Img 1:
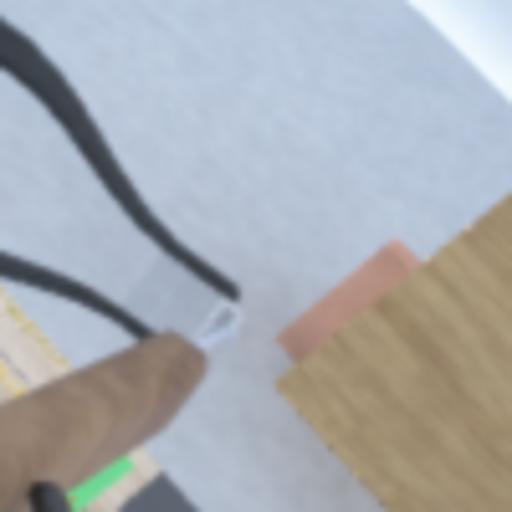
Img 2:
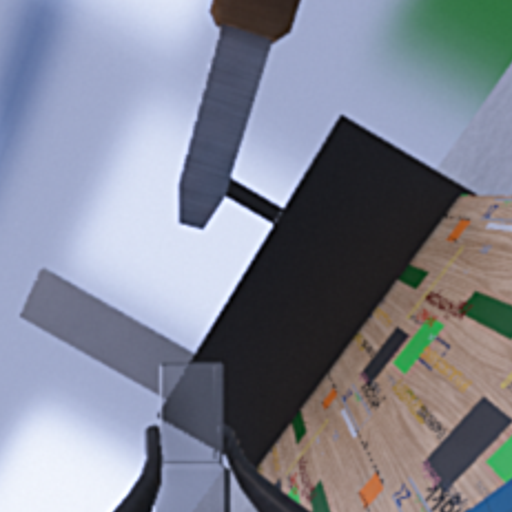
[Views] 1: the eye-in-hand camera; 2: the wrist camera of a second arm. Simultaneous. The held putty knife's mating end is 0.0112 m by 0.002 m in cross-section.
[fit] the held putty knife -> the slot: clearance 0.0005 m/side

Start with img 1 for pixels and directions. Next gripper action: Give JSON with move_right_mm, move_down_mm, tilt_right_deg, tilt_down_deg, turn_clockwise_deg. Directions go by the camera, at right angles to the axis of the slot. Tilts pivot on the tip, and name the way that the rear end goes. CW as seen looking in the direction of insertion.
{"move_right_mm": 6.4, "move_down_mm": 5.3, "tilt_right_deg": 31, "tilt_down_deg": 3, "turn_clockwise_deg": 6}
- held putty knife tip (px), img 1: (227, 346)
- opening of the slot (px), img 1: (211, 334)
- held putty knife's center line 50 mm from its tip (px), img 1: (142, 393)
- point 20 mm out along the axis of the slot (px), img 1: (240, 357)
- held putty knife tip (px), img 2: (190, 226)
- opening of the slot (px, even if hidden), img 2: (190, 364)
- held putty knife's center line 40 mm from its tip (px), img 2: (246, 31)
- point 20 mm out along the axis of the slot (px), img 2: (190, 286)
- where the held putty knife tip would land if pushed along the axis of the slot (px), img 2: (191, 360)
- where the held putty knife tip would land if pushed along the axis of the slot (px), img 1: (183, 309)
